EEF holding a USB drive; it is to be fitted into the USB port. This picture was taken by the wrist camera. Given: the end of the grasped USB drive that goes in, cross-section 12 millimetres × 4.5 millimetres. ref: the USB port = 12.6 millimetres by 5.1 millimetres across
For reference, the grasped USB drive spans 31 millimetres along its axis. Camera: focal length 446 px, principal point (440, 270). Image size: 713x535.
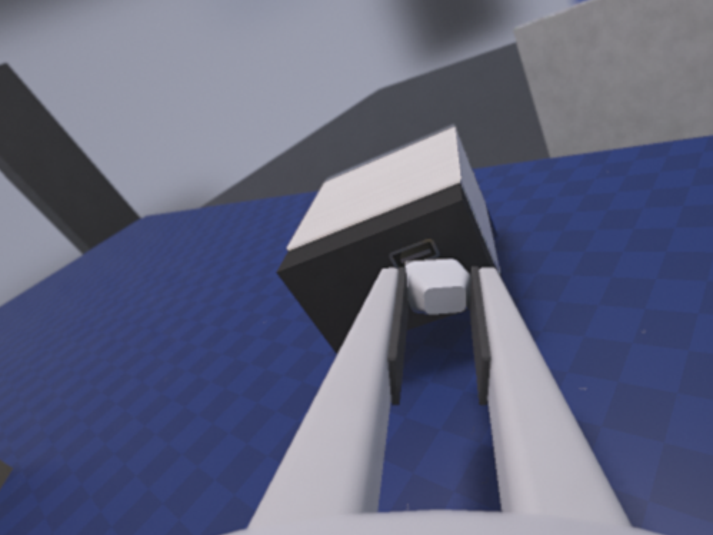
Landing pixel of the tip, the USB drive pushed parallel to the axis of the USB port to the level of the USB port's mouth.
(427, 251)
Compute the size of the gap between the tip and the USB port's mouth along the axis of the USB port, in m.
0.0090 m
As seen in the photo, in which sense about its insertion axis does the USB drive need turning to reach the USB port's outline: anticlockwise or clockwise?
anticlockwise
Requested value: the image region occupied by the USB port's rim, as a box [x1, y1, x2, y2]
[391, 240, 437, 268]
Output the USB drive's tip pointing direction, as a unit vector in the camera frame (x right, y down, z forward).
[-0.16, -0.24, 0.96]
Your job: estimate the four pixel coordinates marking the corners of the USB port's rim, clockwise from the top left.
(391, 255), (430, 240), (437, 254), (399, 268)
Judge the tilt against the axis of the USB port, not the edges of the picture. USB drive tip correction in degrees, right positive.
7
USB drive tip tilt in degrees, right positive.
-7
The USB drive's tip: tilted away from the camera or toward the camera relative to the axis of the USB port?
away
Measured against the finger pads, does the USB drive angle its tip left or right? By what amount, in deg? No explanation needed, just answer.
left, 9°
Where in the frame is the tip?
(426, 267)
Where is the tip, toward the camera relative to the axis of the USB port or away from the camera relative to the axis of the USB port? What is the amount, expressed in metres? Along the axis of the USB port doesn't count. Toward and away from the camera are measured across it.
toward, 0.0015 m
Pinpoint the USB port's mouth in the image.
(414, 255)
